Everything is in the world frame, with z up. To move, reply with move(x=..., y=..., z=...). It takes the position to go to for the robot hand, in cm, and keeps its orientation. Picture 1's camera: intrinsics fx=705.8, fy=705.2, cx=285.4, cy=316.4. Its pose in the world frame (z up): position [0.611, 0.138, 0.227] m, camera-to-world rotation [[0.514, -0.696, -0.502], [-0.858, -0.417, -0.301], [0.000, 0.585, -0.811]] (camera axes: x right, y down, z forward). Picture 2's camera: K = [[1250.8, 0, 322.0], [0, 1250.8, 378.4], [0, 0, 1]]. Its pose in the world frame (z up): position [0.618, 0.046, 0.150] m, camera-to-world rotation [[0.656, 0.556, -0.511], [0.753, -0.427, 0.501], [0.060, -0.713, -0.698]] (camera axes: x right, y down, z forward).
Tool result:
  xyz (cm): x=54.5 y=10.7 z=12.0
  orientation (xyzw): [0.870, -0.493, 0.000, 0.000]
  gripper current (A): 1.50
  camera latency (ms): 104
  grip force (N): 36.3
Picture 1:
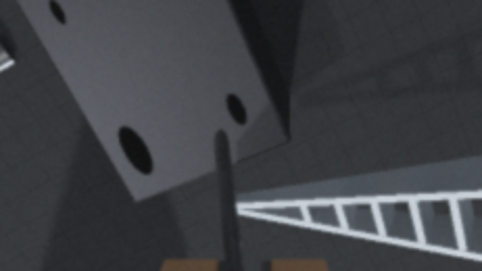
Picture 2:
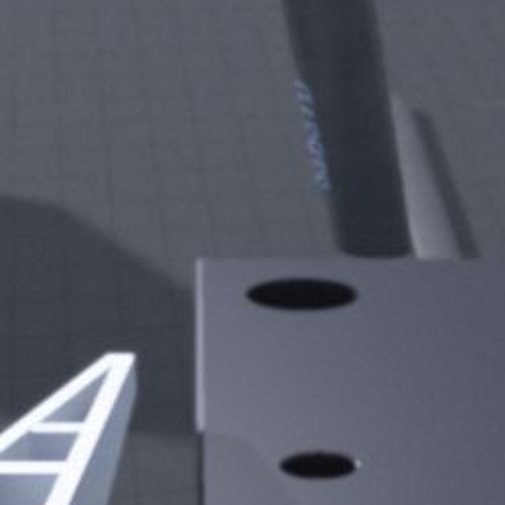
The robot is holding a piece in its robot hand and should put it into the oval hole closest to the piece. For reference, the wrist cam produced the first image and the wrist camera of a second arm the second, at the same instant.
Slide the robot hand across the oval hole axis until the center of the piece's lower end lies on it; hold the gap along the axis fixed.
move(x=54.3, y=10.4, z=12.0)
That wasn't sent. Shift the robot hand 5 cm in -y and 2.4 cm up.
move(x=54.5, y=5.7, z=14.4)
